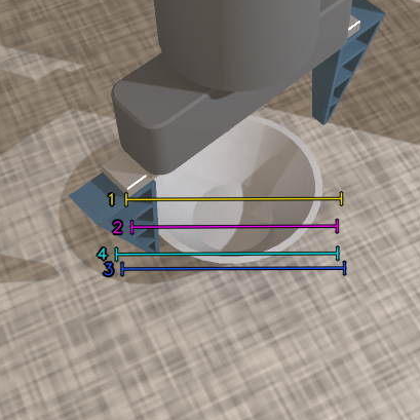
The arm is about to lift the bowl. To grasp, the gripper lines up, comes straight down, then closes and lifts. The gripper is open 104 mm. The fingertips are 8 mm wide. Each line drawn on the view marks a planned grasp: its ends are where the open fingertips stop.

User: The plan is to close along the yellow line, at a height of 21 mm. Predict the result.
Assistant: It's held firmly, and lifts cleanly.
